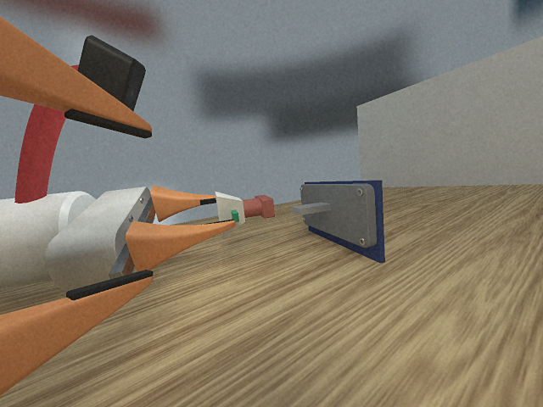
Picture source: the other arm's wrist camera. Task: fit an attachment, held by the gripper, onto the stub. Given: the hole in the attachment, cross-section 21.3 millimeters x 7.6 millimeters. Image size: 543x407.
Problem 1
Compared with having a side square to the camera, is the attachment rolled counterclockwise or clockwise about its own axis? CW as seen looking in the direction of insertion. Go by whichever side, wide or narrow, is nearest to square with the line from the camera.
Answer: clockwise
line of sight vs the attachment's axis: 75 deg
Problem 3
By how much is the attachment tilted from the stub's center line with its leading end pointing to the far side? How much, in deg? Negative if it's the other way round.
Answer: -1
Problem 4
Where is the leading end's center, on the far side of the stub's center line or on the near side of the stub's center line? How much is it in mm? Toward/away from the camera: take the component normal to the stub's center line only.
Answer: Can't tell exactly from this view: somewhere between 4.0 mm to the near side and 7.0 mm to the far side. I'd look again from closer, or from another side.
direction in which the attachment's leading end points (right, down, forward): [0.95, -0.14, 0.27]
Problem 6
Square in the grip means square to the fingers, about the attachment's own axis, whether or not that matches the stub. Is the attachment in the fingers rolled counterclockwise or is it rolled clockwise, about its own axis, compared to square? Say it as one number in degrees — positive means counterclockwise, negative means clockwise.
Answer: 14
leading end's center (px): [269, 205]
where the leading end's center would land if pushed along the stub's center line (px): [291, 201]
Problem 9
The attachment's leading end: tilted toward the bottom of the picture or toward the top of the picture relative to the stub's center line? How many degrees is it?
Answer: 1 deg up
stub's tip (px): [295, 210]
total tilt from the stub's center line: 1 deg
